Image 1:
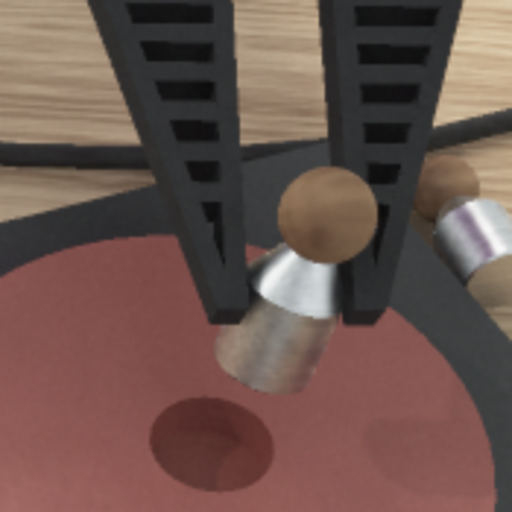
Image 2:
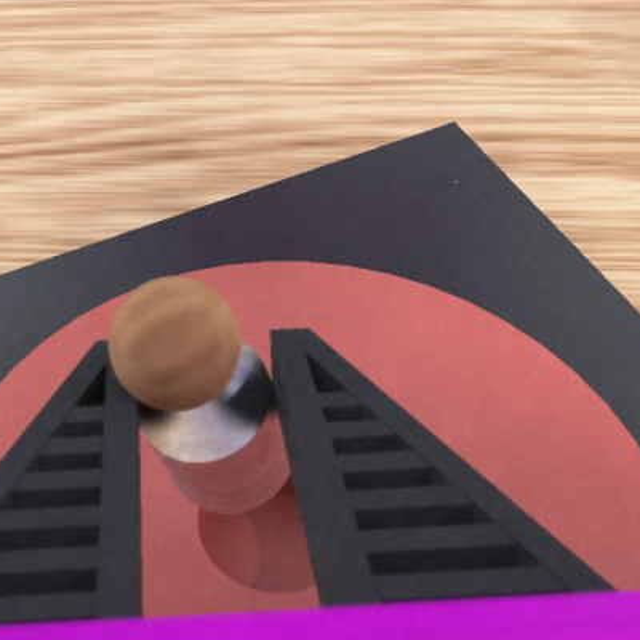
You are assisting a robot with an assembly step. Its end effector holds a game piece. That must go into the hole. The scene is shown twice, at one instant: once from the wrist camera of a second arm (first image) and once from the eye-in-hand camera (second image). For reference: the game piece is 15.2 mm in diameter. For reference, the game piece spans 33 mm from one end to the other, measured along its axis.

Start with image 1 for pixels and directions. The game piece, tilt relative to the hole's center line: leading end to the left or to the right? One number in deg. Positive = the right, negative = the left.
-9.6
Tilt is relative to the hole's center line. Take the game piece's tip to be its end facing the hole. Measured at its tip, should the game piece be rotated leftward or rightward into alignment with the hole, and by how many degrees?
Rightward, 9.6°
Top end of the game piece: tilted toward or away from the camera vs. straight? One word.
away
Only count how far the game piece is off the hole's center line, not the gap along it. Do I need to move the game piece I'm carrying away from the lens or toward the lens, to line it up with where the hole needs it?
I need to move it toward the lens.
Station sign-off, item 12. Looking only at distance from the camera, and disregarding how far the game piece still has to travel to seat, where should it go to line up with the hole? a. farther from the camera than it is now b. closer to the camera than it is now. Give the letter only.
b
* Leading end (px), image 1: [260, 365]
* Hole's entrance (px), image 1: [211, 443]
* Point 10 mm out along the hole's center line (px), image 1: [220, 401]
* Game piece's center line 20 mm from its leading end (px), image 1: [309, 255]
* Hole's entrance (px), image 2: [275, 521]
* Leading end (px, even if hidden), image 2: [232, 452]
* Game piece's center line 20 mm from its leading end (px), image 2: [190, 373]
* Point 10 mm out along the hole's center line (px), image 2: [276, 472]
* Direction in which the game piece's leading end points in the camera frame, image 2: [0.28, 0.63, 0.73]
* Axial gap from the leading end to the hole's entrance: 16.5 mm
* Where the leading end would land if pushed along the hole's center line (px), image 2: [234, 533]
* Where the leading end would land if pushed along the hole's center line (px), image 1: [244, 436]
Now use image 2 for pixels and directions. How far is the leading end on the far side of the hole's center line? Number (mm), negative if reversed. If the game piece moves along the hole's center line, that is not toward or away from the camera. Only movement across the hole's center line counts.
-2.0
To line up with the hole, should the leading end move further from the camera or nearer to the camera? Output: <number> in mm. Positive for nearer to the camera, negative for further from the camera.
-2.0
